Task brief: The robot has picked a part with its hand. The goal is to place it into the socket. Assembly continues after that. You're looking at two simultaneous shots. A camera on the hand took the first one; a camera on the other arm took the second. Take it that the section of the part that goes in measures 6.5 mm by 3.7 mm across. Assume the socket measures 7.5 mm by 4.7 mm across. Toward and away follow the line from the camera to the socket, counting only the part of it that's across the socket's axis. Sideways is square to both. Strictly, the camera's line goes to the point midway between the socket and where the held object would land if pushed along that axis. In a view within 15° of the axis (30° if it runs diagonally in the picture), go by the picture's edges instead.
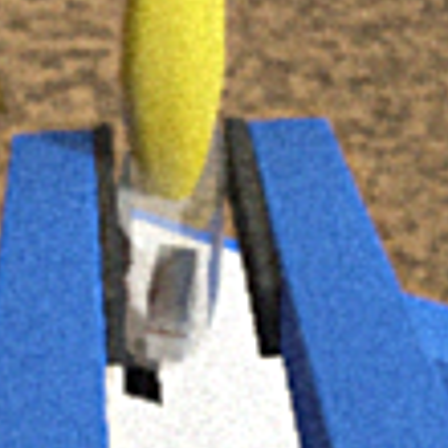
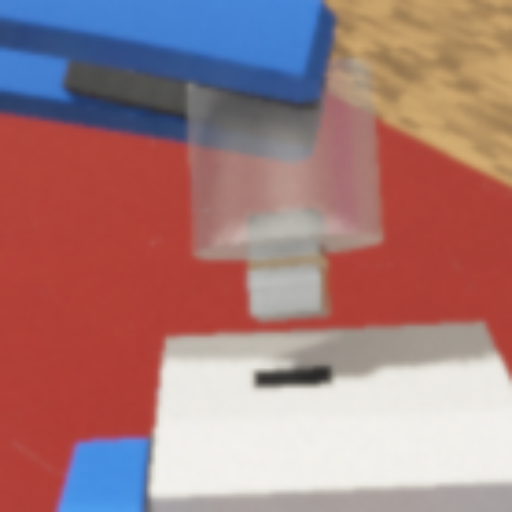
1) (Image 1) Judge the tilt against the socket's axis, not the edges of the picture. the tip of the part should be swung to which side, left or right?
left
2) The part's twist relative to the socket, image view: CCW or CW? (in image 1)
CW
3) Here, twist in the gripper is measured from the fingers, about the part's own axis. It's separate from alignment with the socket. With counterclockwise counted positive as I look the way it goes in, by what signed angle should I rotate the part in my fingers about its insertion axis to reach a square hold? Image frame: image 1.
14°
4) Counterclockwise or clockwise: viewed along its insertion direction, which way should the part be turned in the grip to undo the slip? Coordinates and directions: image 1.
It should be turned counterclockwise in the grip.
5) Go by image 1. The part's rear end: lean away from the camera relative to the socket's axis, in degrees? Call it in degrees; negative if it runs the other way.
-20
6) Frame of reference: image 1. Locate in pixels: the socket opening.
[141, 369]
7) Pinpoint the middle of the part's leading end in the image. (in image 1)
[172, 335]
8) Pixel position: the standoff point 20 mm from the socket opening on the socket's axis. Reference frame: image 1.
[252, 253]
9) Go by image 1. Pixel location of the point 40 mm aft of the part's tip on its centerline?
[172, 29]
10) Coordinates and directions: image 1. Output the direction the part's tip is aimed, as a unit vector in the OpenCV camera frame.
[0.05, 0.73, 0.68]
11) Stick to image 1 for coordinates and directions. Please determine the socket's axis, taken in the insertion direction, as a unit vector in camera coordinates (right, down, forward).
[-0.47, 0.65, 0.60]
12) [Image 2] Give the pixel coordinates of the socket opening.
[292, 377]
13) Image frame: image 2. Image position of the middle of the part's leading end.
[290, 315]
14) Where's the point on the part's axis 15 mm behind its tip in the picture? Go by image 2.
[282, 157]
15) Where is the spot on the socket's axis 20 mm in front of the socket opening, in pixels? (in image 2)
[284, 171]
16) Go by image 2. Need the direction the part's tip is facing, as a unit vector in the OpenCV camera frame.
[0.04, 0.99, -0.16]
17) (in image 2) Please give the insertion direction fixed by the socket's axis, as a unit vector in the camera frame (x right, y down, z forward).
[0.06, 0.93, 0.37]
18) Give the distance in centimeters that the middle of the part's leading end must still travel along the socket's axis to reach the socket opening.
0.62 cm
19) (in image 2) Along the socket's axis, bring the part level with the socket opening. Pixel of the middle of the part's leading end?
[292, 377]
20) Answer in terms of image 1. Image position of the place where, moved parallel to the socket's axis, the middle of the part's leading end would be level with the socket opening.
[139, 368]
